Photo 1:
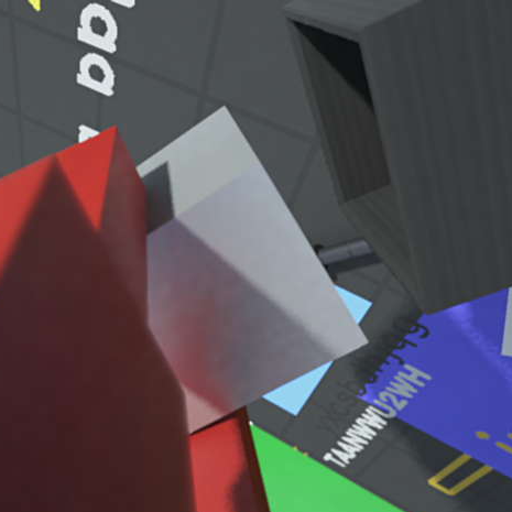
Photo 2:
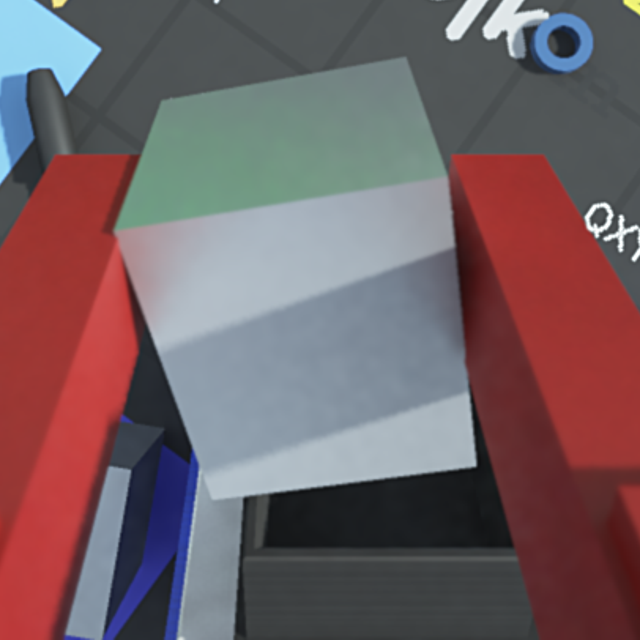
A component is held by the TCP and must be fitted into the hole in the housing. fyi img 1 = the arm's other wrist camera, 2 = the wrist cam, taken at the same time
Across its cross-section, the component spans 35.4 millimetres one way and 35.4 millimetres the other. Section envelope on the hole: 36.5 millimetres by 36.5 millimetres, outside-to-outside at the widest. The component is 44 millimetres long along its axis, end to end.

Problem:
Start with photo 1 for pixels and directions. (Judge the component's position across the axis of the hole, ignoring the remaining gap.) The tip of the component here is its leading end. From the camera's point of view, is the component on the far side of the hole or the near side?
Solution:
The far side
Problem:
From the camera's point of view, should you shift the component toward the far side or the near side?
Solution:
The near side
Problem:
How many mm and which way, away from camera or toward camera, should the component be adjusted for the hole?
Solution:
3 mm toward the camera.
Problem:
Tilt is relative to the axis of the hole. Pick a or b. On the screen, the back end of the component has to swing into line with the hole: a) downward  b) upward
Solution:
b
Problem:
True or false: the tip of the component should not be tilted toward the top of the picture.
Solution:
True
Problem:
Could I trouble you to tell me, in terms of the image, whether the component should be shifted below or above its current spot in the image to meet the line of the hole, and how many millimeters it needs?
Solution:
Above, 7 mm
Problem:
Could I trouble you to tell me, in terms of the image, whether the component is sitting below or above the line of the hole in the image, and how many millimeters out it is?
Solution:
Below, 7 mm
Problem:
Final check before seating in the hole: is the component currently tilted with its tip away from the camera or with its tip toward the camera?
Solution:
It is tilted with its tip 4° toward the camera.
